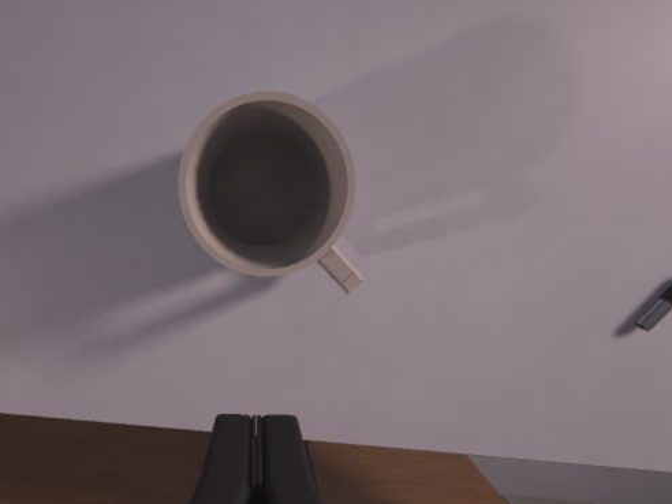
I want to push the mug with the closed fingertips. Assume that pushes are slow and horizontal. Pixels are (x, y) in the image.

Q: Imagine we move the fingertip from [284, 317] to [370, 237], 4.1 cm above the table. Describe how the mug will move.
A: It slides, and turns counterclockwise by about 35° (seen from above).
